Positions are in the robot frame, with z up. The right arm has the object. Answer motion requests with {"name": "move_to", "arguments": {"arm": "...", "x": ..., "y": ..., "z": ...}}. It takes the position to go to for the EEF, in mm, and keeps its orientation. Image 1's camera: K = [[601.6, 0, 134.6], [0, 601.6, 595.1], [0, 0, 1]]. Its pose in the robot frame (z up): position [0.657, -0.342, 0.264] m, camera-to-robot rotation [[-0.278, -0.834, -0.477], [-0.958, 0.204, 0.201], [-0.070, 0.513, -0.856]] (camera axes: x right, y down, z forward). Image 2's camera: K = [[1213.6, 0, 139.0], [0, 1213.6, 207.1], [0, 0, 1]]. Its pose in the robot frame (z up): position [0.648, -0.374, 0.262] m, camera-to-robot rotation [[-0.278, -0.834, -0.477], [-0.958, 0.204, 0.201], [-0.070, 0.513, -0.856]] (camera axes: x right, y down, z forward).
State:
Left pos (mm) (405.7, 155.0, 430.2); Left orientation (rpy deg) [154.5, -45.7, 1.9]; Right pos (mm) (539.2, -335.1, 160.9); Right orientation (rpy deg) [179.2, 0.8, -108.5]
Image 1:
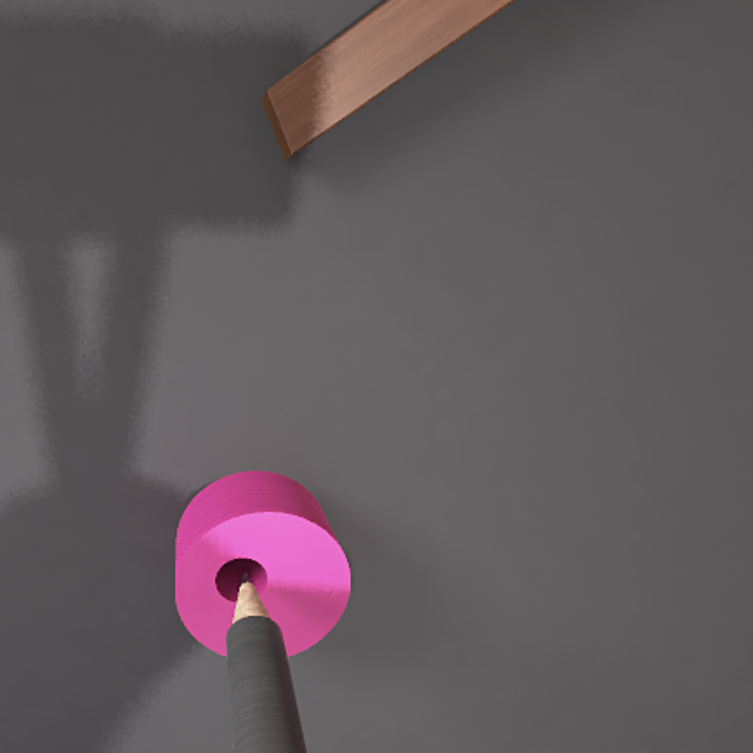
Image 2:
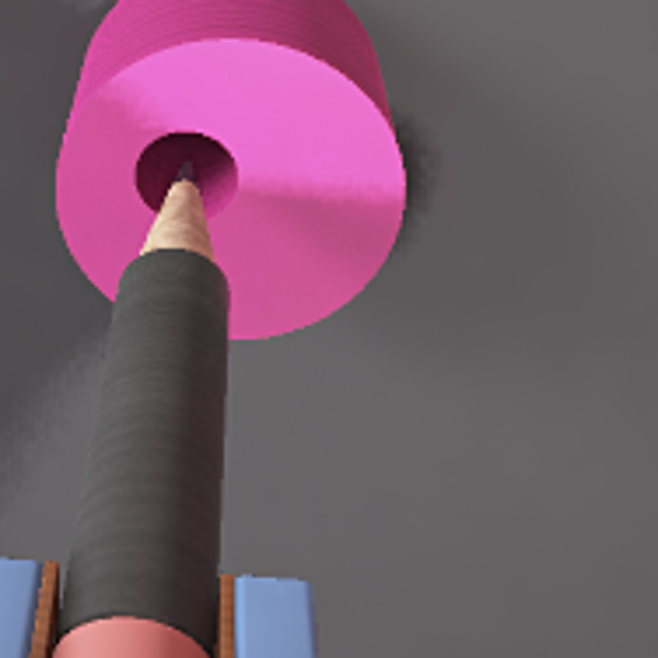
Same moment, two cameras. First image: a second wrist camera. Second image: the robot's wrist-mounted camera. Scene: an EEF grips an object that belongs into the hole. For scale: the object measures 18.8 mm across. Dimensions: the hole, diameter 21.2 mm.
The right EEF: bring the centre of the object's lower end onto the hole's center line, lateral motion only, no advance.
{"name": "move_to", "arguments": {"arm": "right", "x": 532.9, "y": -332.8, "z": 160.9}}
